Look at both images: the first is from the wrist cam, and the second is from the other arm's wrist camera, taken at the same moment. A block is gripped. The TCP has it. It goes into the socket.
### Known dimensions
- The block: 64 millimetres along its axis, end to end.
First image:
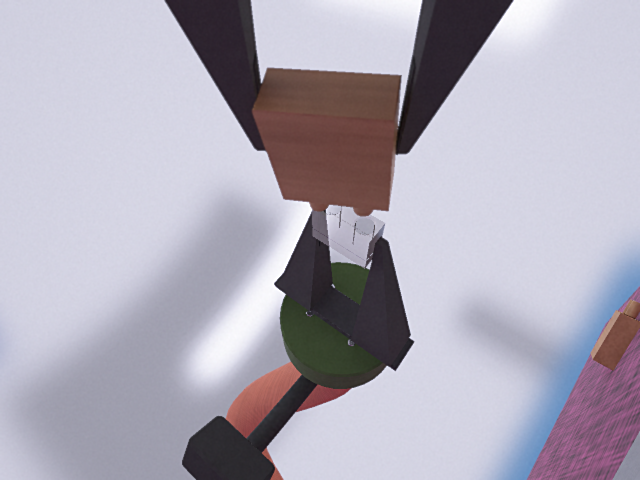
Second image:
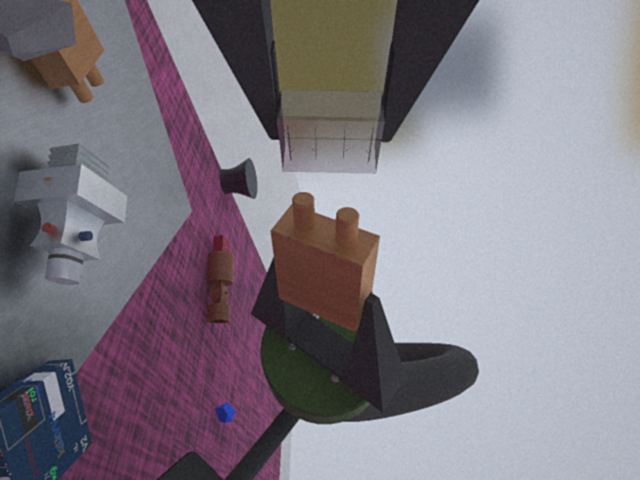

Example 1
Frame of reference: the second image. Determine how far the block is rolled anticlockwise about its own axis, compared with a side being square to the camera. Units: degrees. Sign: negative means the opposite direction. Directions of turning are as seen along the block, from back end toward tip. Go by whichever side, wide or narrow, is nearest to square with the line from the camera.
27
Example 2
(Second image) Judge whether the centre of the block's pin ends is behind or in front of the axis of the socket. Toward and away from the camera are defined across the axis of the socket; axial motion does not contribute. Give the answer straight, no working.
in front
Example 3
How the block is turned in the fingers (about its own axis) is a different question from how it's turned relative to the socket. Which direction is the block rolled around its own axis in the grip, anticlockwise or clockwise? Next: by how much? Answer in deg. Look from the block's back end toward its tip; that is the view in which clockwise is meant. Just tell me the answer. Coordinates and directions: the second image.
9° clockwise
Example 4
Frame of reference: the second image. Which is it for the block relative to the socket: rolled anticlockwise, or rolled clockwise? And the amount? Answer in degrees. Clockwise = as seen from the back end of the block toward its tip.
25° anticlockwise
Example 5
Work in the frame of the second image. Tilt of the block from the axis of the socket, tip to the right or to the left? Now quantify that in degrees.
0°
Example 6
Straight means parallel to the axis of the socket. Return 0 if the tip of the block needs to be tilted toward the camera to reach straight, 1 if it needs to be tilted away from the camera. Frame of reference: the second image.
0
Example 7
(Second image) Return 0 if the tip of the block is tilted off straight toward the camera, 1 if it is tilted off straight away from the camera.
1
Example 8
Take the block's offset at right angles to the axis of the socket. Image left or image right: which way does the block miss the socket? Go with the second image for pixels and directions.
Image left
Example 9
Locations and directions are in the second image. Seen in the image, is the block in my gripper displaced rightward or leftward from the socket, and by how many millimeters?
Leftward, 1 mm
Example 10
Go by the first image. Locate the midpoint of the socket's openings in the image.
(348, 215)
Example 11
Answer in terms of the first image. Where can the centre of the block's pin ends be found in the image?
(341, 205)
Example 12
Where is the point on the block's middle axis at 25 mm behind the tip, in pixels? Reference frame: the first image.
(336, 170)
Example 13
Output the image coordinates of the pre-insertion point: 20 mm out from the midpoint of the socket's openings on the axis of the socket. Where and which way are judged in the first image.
(350, 186)
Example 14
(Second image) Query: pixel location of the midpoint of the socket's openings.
(329, 158)
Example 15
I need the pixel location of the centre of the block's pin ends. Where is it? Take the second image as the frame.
(325, 206)
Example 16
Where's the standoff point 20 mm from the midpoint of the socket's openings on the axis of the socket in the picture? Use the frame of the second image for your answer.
(328, 193)
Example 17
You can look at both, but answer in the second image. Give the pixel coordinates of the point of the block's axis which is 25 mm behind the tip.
(324, 249)
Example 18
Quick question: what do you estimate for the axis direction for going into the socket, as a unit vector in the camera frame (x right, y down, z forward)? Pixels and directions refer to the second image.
[0.00, -0.54, -0.84]
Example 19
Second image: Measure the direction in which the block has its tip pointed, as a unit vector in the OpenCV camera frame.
[-0.01, -0.67, -0.74]
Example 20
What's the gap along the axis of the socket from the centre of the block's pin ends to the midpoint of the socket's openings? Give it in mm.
17 mm
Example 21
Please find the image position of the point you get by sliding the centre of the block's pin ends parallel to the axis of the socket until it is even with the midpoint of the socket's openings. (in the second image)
(325, 176)
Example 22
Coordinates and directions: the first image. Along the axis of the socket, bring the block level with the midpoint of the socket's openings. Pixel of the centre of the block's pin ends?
(339, 228)
